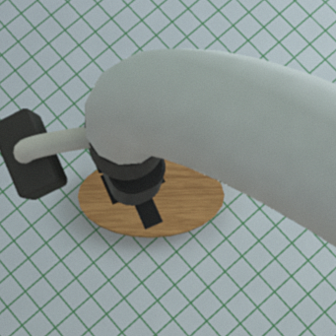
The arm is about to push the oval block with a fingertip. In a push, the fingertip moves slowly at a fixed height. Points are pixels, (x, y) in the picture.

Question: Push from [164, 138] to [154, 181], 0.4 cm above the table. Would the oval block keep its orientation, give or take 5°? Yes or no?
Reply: Yes

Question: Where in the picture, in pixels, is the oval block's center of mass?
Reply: [150, 197]

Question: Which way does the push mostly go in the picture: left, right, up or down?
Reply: down
